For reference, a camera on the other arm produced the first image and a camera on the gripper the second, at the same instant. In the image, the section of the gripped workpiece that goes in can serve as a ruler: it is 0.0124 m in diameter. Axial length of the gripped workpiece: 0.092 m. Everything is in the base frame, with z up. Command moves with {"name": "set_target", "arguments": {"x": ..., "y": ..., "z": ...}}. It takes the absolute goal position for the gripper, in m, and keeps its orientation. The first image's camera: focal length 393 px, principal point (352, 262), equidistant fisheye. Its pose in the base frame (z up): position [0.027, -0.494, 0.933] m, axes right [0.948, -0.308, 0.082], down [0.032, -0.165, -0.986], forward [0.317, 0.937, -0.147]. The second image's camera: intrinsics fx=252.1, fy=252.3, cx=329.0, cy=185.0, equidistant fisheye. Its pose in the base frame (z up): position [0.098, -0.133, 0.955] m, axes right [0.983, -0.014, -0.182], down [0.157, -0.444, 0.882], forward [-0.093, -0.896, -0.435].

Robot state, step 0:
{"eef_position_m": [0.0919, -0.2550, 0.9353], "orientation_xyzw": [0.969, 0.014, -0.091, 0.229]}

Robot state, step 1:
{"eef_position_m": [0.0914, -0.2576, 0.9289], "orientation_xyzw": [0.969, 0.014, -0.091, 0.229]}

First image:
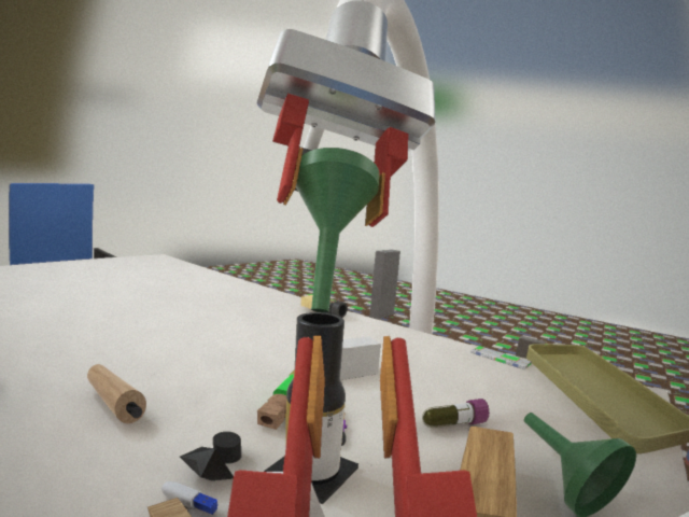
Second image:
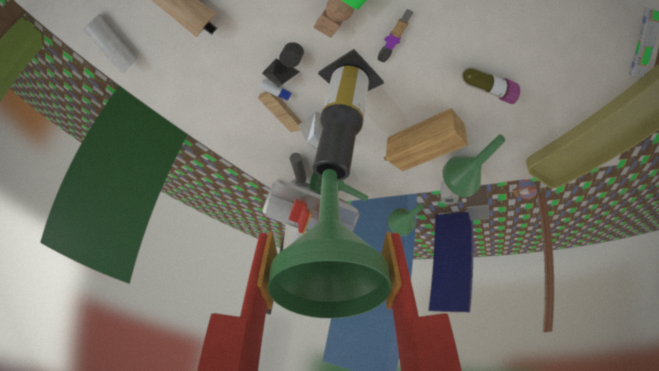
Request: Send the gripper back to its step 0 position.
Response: {"name": "set_target", "arguments": {"x": 0.0919, "y": -0.2550, "z": 0.9353}}
